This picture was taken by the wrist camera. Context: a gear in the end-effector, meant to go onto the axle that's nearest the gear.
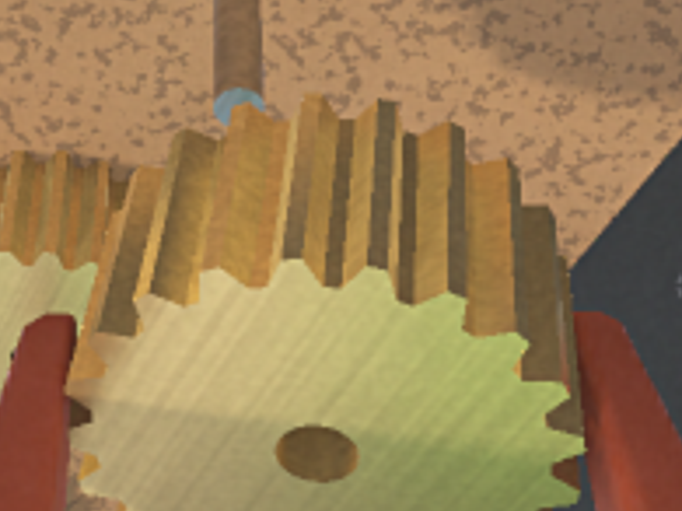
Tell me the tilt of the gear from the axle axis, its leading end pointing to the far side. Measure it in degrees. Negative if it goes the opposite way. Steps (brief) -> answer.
Leading end at (333, 278)
10 mm back along its center line: (325, 366)
If it were straight, that would be at (340, 371)
The difference has a component of 4.2 px to the near side
At about 8.56 px/mm, that's 4.2 / 8.56 = 0.5 mm
Its tail end leans asin(0.5 / 10) = 3° that way, so its leading end points to the far side
So: 3
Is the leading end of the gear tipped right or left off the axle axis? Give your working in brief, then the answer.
Leading end at (333, 278)
10 mm back along its center line: (325, 366)
If it were straight, that would be at (340, 371)
The difference has a component of 15.6 px left
At about 12.84 px/mm, that's 15.6 / 12.84 = 1.2 mm
Its tail end leans asin(1.2 / 10) = 7° that way, so its leading end points right
So: right
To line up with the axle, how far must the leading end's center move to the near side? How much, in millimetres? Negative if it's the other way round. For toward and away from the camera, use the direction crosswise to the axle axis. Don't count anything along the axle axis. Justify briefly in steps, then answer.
Leading end at (333, 278), axle at (239, 108)
Gap along the axis ≈ 25.0 mm
Pushed straight on, it lands at (317, 90)
Its miss has a component of 14.4 px to the near side
Scale that way ≈ 8.02 px/mm
Offset = 14.4 / 8.02 = 1.8 mm
So: -1.8
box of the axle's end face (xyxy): [213, 88, 264, 128]
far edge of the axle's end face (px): (240, 128)
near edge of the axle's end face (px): (237, 88)
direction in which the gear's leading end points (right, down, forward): [0.13, -0.57, 0.81]
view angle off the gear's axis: 43°
